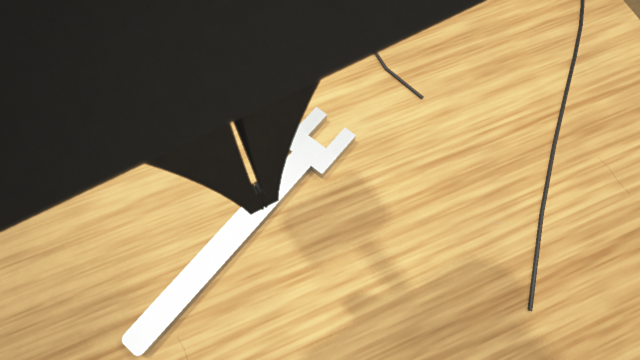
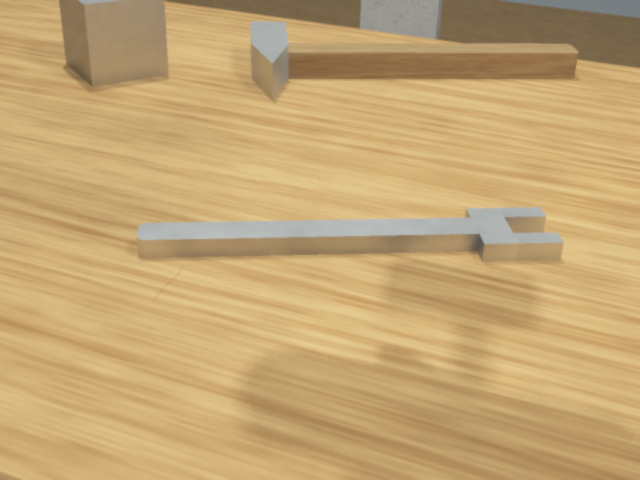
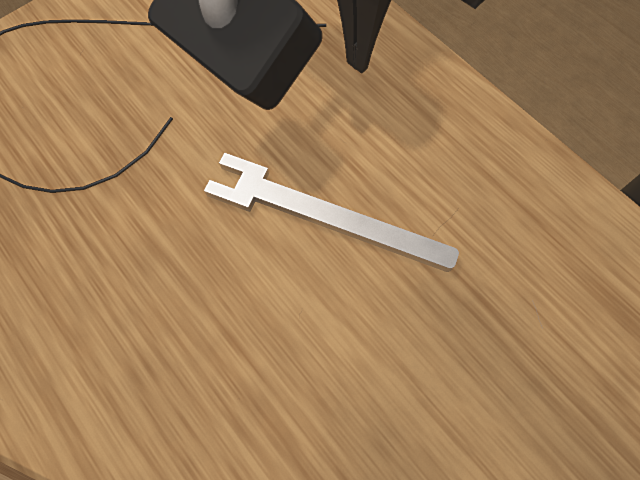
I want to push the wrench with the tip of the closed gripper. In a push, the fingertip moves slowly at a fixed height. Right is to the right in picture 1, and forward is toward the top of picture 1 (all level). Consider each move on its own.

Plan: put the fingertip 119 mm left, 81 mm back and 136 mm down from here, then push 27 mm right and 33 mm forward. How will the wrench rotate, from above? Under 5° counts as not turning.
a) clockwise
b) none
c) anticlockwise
b

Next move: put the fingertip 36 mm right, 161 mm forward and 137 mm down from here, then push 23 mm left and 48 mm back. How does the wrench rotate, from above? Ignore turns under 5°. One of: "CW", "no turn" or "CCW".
no turn

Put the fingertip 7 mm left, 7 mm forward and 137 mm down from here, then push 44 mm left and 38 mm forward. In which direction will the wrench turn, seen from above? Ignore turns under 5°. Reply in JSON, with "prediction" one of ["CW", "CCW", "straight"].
{"prediction": "CW"}

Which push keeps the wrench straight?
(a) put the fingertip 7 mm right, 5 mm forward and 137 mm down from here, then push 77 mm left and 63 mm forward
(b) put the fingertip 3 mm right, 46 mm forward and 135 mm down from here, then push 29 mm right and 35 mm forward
(b)

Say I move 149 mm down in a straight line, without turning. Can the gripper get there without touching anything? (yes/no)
no
